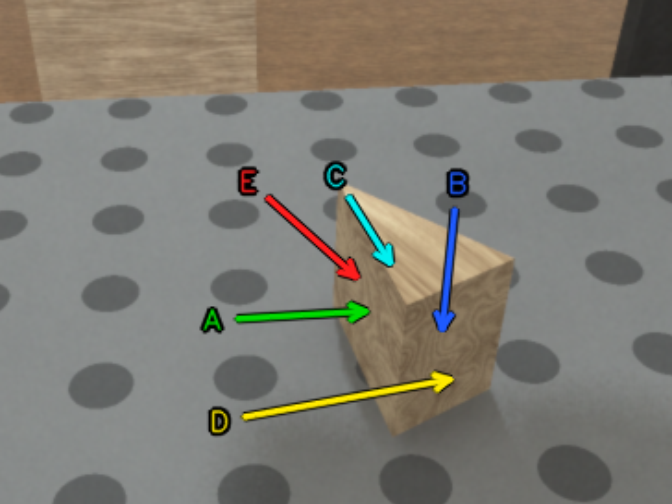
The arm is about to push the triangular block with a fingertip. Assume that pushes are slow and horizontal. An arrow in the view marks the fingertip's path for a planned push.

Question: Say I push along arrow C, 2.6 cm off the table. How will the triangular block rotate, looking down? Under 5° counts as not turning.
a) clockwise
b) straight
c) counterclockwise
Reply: c
